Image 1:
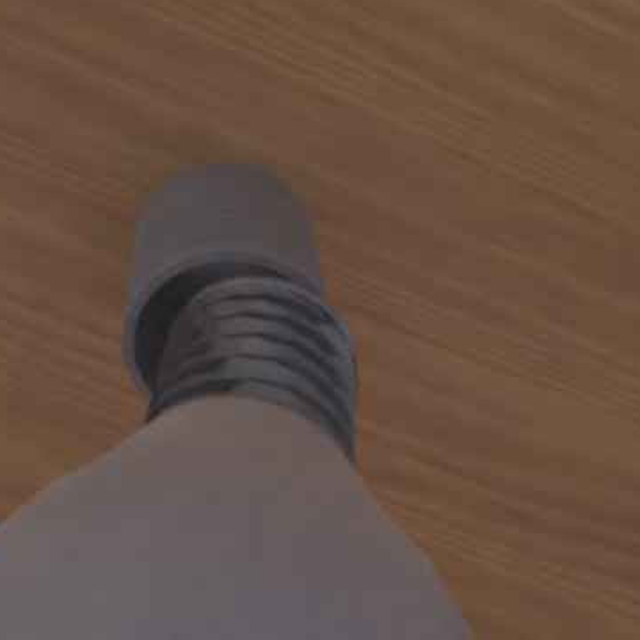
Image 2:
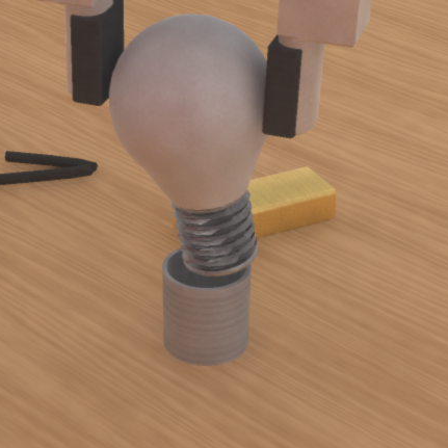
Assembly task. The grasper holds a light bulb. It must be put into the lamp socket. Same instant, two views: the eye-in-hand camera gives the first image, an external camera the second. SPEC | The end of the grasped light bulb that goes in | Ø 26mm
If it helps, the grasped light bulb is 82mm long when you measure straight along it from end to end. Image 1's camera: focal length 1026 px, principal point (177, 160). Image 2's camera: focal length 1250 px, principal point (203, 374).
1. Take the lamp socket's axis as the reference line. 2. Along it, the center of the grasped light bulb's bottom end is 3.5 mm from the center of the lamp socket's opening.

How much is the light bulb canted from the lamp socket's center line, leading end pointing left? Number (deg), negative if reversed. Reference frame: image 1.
-9
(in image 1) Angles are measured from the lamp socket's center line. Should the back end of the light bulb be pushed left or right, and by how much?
Right, 9°
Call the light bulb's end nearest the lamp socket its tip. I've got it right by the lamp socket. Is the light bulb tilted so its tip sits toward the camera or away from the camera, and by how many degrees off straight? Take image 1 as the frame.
Tip toward the camera, 3°
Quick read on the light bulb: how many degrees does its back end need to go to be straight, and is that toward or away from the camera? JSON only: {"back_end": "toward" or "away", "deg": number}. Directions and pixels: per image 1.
{"back_end": "toward", "deg": 3}
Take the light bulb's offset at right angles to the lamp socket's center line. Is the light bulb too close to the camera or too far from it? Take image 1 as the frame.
Too close
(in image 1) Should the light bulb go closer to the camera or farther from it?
Farther
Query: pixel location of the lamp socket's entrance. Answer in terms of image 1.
(229, 345)
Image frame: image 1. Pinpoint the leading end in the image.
(263, 349)
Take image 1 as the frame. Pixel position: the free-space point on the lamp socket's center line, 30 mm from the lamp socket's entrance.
(237, 494)
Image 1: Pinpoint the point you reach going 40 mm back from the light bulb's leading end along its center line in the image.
(224, 588)
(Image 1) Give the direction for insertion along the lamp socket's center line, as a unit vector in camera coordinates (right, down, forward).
[0.02, -0.39, 0.92]
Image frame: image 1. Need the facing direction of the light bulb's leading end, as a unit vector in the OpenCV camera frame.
[0.17, -0.44, 0.88]
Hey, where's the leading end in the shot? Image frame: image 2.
(221, 257)
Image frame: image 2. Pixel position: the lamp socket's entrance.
(206, 266)
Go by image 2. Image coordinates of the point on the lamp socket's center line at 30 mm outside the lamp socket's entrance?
(207, 186)
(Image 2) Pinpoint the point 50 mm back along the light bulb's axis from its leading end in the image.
(196, 121)
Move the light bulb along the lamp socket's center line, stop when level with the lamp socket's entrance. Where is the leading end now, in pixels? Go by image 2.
(220, 266)
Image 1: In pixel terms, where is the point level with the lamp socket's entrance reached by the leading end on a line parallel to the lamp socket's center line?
(261, 335)
